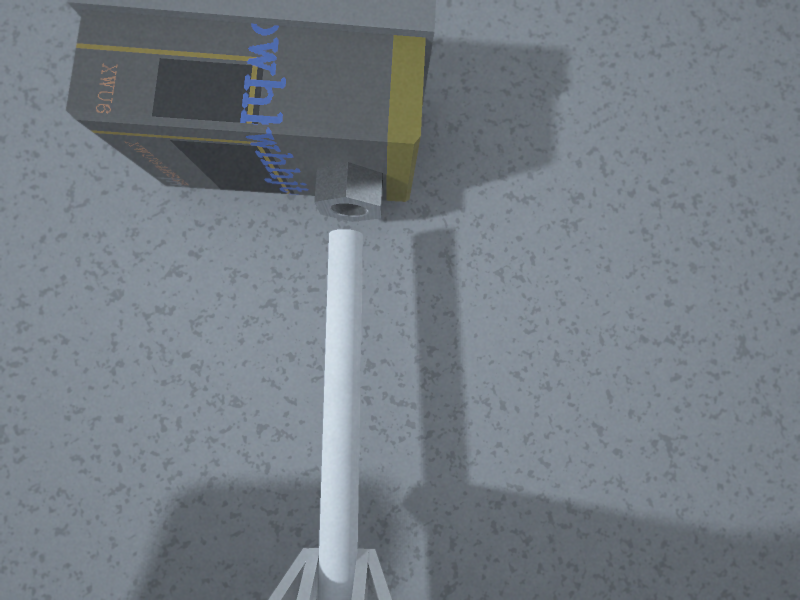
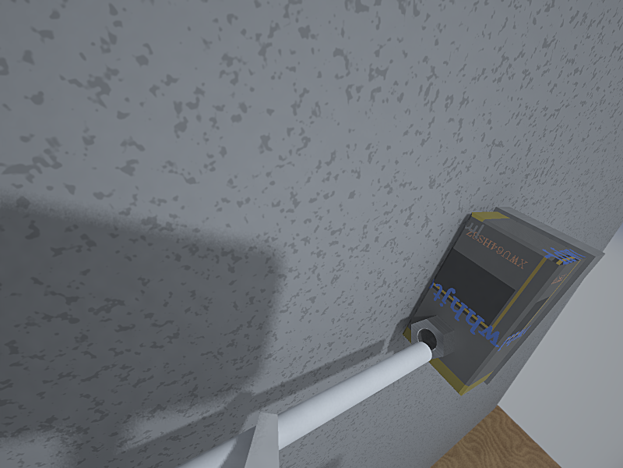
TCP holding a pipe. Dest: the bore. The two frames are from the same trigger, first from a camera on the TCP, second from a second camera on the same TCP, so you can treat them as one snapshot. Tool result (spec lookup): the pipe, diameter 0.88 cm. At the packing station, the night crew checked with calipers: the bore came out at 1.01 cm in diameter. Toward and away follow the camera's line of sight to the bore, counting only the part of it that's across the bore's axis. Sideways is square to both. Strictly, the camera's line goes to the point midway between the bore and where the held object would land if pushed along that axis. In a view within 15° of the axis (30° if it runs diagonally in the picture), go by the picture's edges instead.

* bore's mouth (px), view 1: x=349, y=210
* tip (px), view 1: x=346, y=234
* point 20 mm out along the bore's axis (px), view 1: x=344, y=282
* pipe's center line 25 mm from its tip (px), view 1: x=343, y=330
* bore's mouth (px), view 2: x=426, y=339
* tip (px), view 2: x=423, y=351
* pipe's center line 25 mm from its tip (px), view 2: x=385, y=372
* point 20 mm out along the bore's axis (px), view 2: x=399, y=350
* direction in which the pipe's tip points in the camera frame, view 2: [0.81, -0.11, 0.58]
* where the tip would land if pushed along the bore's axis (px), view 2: x=433, y=346
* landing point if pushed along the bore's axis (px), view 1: x=348, y=205
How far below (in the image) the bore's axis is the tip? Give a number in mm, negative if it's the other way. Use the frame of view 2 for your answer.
4.0
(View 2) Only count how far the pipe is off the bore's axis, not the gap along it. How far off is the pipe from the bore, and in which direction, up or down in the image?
4.0 mm down
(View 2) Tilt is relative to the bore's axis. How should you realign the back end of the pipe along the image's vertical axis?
Tilt it up
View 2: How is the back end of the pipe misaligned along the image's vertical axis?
Tilted down
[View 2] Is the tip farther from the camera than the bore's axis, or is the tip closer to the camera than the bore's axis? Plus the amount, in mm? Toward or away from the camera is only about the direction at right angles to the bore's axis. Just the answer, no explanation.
1.7 mm closer
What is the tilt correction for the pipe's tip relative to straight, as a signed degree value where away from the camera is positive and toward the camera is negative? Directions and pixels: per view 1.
-3°
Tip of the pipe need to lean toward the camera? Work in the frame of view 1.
Yes
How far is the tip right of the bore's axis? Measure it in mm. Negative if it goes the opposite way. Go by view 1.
-0.4
